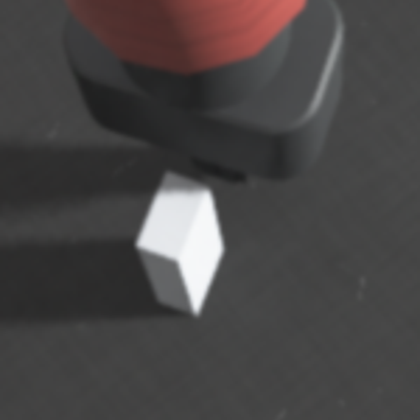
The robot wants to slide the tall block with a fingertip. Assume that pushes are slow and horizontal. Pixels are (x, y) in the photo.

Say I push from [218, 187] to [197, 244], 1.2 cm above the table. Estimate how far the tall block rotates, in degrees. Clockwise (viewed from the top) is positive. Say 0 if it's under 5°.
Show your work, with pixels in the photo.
In the photo, it goes mostly down.
The center of mass is at [182, 247]. Projected to the push's height, it's at [188, 267].
The push's line passes through the center of mass.
Pushing down, through the center of mass, slides it with almost no turn.
Answer: 0
